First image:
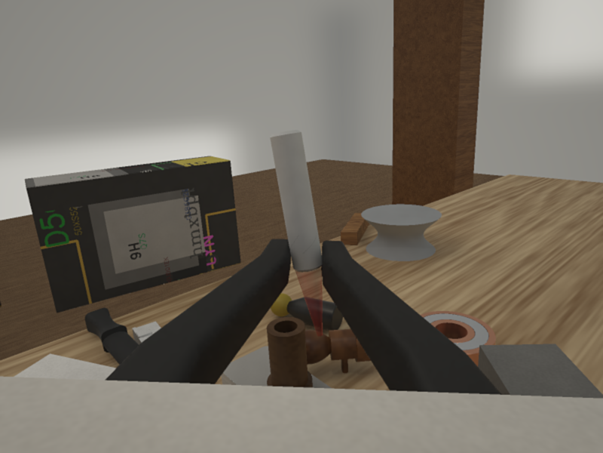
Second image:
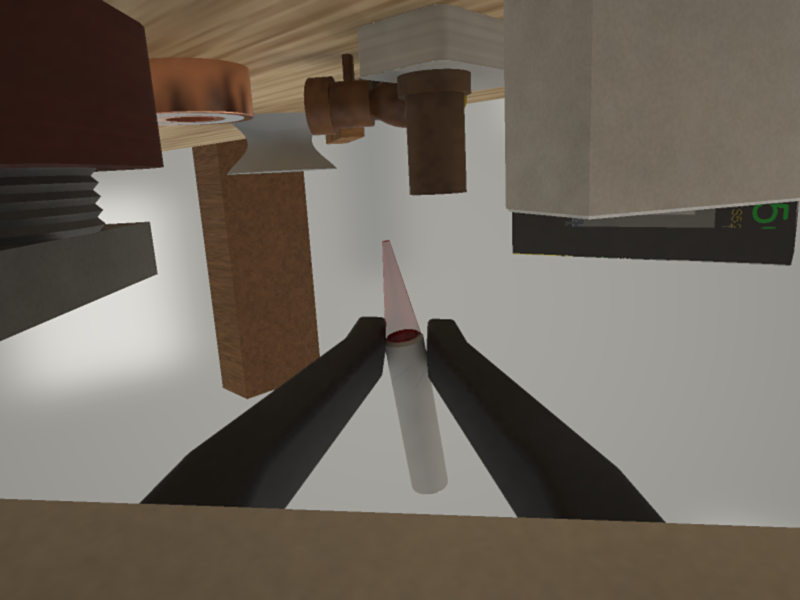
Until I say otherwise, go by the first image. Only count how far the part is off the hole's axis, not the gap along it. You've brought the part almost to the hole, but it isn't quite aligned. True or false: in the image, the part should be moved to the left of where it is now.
True
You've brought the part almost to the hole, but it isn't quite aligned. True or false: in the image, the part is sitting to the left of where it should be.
False
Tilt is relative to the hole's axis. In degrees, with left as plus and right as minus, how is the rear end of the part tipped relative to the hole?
+6°
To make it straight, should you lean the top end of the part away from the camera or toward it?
toward
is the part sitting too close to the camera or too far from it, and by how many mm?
too close to the camera, 26 mm
